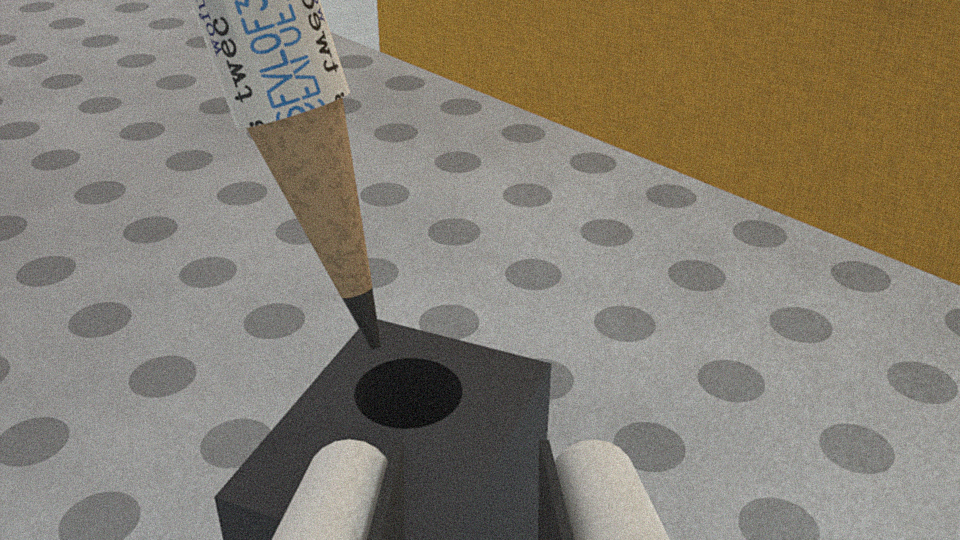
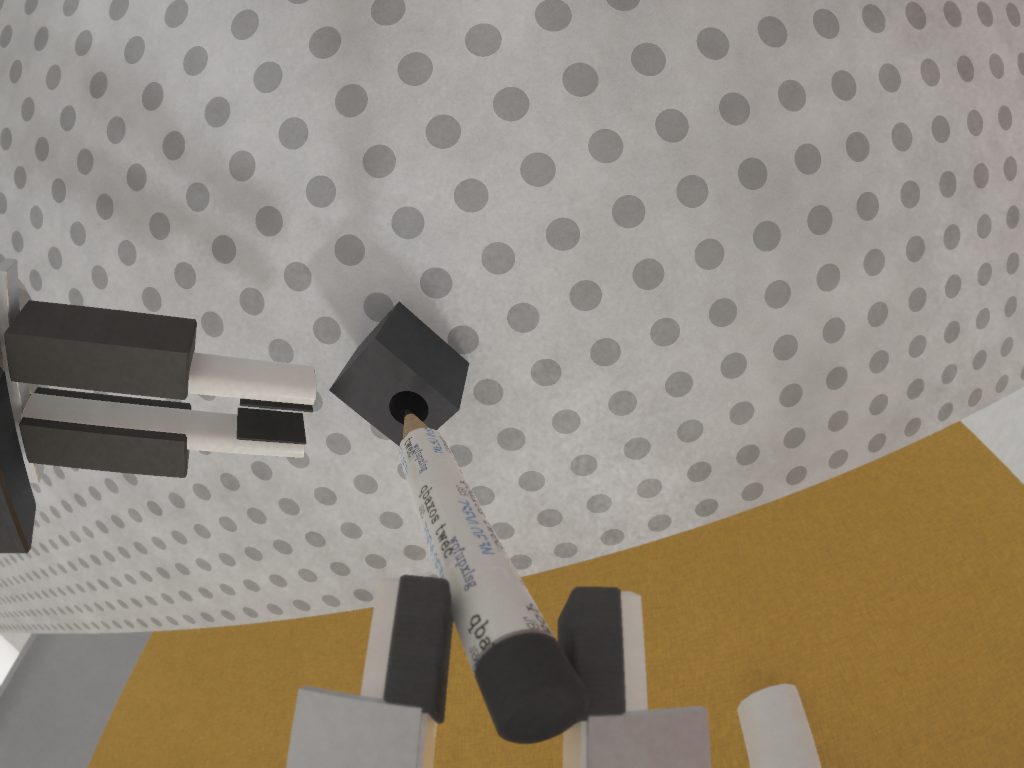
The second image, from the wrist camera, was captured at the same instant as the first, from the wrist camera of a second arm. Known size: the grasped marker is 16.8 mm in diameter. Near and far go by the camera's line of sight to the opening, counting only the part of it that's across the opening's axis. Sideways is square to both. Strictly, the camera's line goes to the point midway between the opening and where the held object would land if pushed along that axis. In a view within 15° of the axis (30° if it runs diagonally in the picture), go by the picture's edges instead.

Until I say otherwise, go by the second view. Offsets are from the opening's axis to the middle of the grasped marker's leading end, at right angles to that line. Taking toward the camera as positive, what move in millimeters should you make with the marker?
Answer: -5 mm
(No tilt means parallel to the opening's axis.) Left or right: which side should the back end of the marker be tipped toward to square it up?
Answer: Left
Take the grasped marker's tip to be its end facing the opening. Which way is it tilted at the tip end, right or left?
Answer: left
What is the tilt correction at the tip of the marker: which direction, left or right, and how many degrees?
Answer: Right, 15°
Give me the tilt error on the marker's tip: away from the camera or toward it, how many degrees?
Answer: Away from the camera, 17°
